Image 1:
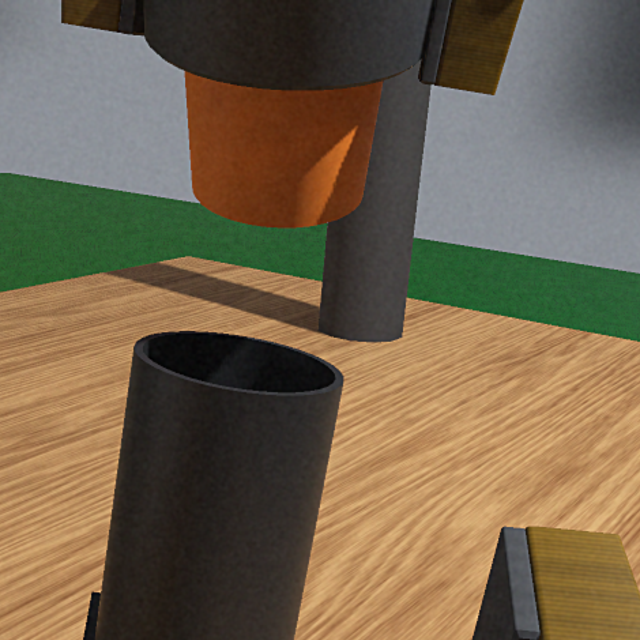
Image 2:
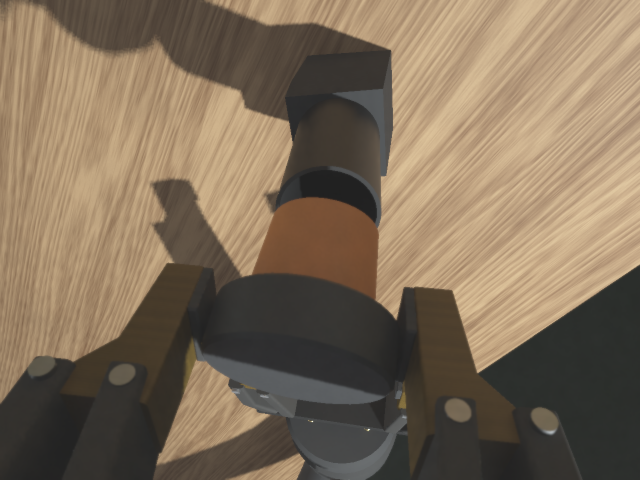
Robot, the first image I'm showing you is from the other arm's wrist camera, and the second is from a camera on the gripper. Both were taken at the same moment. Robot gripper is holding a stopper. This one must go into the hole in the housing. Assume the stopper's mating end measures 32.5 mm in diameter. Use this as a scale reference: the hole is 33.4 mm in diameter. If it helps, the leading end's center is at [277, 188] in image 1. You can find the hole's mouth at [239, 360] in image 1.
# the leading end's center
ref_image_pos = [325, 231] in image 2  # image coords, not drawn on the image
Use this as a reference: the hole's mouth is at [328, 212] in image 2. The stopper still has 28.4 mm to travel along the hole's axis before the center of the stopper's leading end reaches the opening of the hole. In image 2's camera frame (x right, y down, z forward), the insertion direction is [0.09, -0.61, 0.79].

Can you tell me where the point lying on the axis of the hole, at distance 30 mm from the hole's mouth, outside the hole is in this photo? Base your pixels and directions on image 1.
[268, 185]

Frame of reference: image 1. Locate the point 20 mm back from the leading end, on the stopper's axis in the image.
[283, 76]

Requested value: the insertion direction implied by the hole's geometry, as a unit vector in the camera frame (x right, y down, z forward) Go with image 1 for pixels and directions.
[-0.16, 0.94, 0.30]

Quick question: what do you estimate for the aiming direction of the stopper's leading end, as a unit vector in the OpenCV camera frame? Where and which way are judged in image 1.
[-0.03, 0.80, 0.59]

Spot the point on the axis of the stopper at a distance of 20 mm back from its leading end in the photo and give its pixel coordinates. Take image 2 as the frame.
[311, 295]

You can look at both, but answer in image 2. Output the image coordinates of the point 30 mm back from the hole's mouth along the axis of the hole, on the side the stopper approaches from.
[320, 271]

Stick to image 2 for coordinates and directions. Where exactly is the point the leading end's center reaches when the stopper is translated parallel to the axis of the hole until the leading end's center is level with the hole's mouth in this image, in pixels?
[332, 179]

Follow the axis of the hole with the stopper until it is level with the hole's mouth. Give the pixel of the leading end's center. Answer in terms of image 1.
[251, 343]

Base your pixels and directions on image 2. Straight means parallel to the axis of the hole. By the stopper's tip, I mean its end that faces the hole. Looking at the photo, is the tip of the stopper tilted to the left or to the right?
To the right.

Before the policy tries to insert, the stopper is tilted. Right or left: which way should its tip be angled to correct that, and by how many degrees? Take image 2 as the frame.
Left, 3 degrees

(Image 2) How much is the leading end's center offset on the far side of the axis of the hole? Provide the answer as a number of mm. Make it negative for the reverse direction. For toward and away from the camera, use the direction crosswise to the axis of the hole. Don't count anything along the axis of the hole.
-13.4

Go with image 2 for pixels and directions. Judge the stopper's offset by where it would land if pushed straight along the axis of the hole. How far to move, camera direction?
13.4 mm away from the camera.

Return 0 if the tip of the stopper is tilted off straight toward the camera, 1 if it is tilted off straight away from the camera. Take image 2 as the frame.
0

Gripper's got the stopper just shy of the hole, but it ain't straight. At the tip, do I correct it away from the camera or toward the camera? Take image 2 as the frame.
Away
